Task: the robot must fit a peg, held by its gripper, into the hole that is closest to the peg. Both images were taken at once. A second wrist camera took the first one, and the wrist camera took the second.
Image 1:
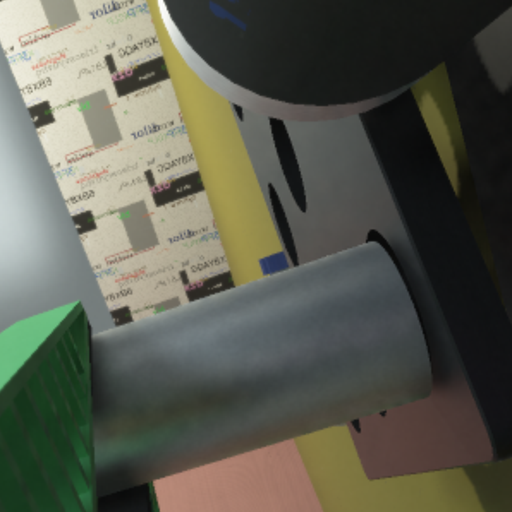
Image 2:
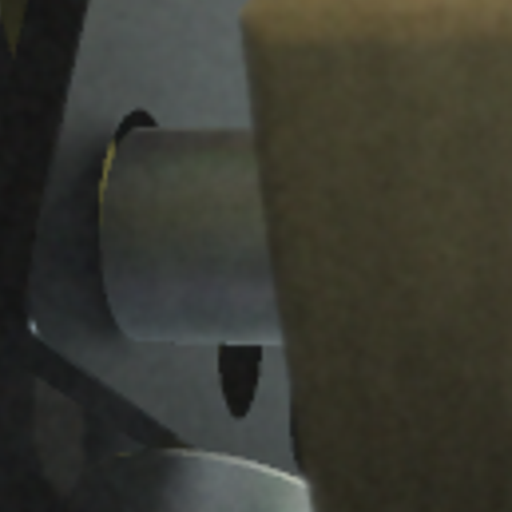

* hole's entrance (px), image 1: (397, 308)
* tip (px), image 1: (397, 319)
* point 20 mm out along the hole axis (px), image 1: (280, 346)
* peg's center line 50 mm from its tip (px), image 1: (108, 411)
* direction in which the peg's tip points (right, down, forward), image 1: [0.94, -0.31, -0.15]
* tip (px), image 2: (140, 234)
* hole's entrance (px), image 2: (140, 217)
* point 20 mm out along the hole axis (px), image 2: (288, 219)
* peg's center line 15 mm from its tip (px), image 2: (252, 236)
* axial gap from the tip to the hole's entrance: 1.2 mm
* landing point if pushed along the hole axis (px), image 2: (131, 234)
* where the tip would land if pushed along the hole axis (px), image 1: (405, 316)
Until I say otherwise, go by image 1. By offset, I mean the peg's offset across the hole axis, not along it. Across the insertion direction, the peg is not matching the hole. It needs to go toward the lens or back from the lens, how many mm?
Back from the lens, 3.5 mm.
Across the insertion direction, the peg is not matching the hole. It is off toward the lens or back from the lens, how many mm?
Toward the lens, 3.5 mm.
